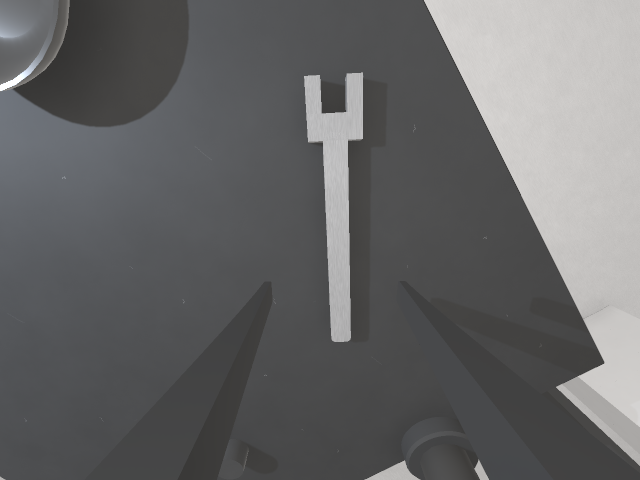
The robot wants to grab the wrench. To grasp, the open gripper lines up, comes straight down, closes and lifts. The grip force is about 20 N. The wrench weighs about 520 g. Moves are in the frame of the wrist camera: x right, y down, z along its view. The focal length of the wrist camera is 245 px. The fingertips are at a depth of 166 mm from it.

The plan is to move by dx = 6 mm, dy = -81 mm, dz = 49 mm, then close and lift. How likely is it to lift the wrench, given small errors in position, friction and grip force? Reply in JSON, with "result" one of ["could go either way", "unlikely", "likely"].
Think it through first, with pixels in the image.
Open fingertips: [289, 186] and [386, 186]
Their height above the table: 6 mm
Way in: clear.
The fingers overlap it by 6 mm from their tips.
Width at the pads: 20 mm
Once gripped, the pads press on it head-on.
Weight: about 520 g
Center of mass: [337, 215], 26 mm horizontally from the middle of where it's gripped
The pads can hold that.
Answer: {"result": "likely"}

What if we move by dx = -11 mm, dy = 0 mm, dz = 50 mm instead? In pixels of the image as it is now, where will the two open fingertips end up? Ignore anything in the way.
[270, 279] and [366, 278]

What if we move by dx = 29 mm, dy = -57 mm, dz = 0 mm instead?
[314, 206] and [439, 205]

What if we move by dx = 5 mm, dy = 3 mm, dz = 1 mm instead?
[279, 295] and [403, 295]

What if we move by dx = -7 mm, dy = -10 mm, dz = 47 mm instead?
[274, 267] and [372, 267]
